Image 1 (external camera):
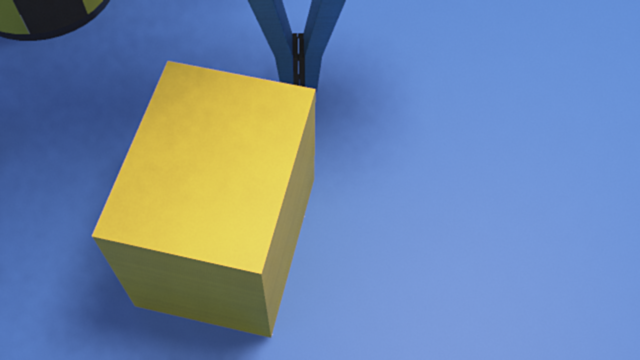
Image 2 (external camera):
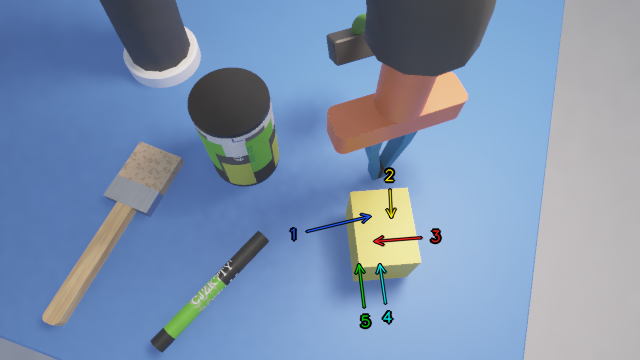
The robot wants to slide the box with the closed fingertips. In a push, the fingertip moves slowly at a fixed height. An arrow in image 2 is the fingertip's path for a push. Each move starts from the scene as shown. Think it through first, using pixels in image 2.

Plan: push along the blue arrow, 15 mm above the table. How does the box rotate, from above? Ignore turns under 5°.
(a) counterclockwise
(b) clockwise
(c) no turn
Center of mass: [379, 236]
Path: [306, 231] to [369, 216]
Looking along the push, its line passes 27 mm left of the center of mass.
Pushing on the left turns it clockwise.
Answer: b

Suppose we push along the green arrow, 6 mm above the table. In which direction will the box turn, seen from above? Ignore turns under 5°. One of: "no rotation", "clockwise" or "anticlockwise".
Center of mass: [379, 236]
Path: [364, 307] to [359, 264]
Looking along the push, its line passes 20 mm left of the center of mass.
Pushing on the left turns it clockwise.
Answer: clockwise
